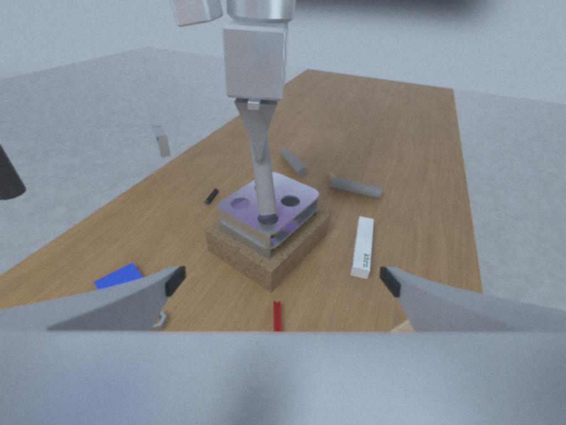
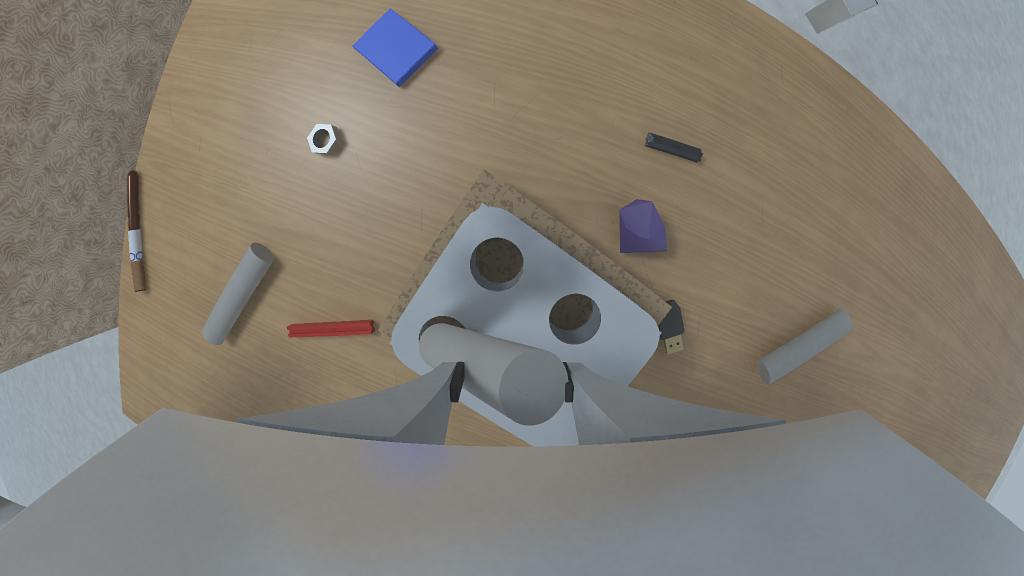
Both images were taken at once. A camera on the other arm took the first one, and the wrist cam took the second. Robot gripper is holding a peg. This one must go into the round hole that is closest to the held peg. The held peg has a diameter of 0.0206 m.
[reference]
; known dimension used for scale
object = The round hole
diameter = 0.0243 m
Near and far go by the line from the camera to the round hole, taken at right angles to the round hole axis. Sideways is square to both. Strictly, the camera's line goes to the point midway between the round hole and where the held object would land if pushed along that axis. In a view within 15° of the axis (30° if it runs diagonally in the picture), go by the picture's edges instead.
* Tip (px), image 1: (268, 213)
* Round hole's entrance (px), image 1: (268, 218)
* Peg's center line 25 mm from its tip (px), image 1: (265, 191)
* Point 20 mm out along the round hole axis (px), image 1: (268, 204)
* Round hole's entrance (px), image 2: (443, 340)
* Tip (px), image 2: (441, 345)
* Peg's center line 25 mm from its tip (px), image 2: (458, 354)
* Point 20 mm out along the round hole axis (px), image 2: (435, 355)
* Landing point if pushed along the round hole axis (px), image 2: (443, 340)
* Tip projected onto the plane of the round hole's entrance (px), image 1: (268, 218)
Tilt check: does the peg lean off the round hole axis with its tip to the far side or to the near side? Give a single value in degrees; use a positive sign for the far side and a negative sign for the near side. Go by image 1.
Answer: -28
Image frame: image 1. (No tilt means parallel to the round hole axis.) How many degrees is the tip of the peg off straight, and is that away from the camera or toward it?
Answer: 28°, toward the camera
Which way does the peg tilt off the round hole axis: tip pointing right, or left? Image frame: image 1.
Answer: Right
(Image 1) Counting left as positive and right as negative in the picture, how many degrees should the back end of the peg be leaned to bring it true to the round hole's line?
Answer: -8°
